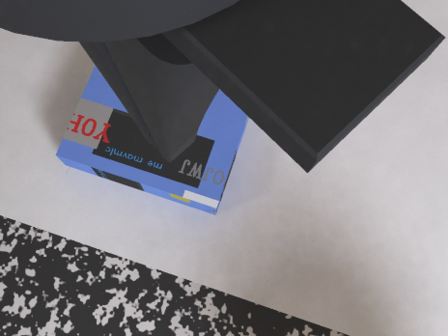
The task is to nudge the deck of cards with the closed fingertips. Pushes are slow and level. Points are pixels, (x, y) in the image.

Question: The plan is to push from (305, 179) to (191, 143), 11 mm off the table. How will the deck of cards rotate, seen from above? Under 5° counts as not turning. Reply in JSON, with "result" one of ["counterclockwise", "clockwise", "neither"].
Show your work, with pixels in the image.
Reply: In the image, it goes mostly left.
The center of mass is at (157, 133).
The push's line passes through the center of mass.
Pushing left, through the center of mass, slides it with almost no turn.
Answer: {"result": "neither"}
